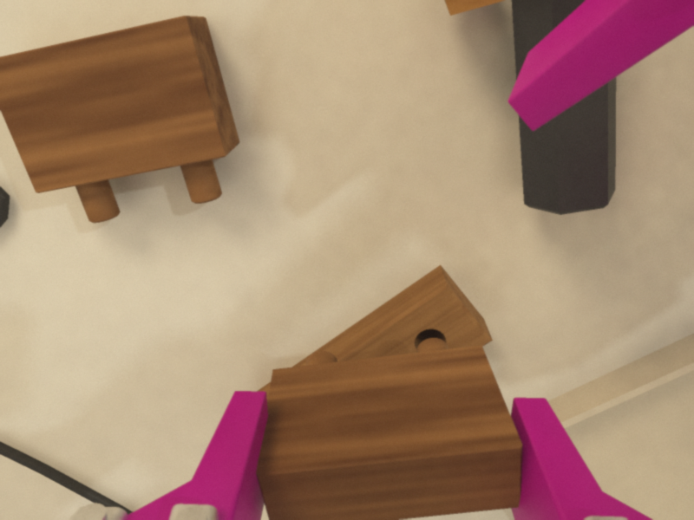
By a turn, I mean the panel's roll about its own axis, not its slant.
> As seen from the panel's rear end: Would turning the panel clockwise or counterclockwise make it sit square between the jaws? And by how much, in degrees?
Clockwise, 7°
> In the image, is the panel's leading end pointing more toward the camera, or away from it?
Away
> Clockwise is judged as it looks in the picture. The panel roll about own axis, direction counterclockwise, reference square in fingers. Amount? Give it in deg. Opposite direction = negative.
7
